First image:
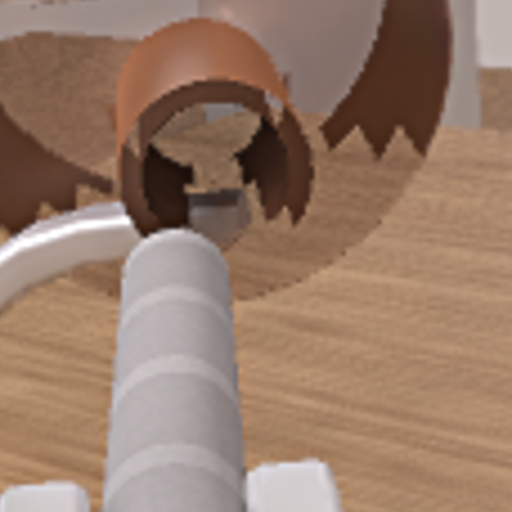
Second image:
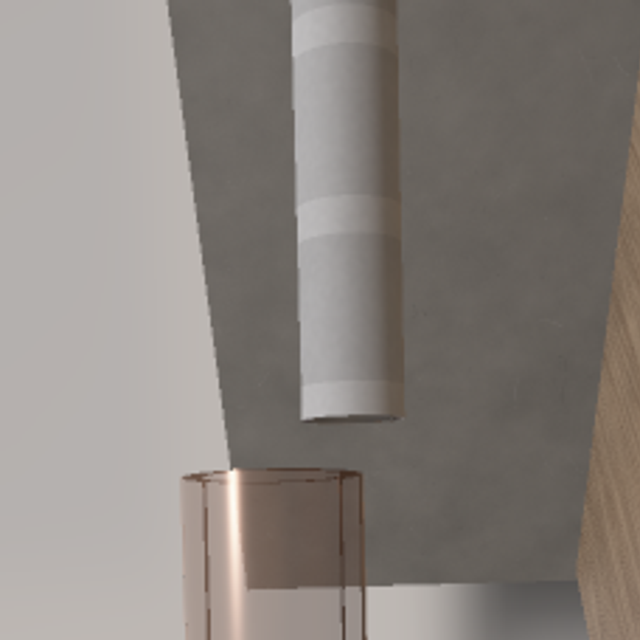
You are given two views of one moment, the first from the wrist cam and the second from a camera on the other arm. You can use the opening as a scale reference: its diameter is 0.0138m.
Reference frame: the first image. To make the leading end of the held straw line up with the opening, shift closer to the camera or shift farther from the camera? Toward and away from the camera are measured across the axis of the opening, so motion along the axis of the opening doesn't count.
closer
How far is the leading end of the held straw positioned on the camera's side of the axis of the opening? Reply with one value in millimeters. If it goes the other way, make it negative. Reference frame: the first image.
-7.9
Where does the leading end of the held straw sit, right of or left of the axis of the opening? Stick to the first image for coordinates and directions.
left
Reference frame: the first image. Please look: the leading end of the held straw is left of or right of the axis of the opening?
left
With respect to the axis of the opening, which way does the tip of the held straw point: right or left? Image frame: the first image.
right
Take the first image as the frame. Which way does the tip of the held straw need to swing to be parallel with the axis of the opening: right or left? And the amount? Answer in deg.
left, 2 degrees
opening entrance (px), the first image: (216, 175)
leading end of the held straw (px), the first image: (176, 280)
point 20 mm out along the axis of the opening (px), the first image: (230, 238)
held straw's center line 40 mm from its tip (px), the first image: (175, 458)
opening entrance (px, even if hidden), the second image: (272, 476)
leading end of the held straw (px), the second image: (353, 419)
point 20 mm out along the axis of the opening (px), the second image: (267, 271)
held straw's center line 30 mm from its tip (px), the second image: (345, 90)
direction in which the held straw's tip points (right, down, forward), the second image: [0.03, 1.00, 0.09]
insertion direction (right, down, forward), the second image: [0.02, 1.00, 0.05]
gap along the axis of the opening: 4.8 mm
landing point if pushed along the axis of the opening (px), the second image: (354, 470)
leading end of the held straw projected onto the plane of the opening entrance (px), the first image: (174, 264)
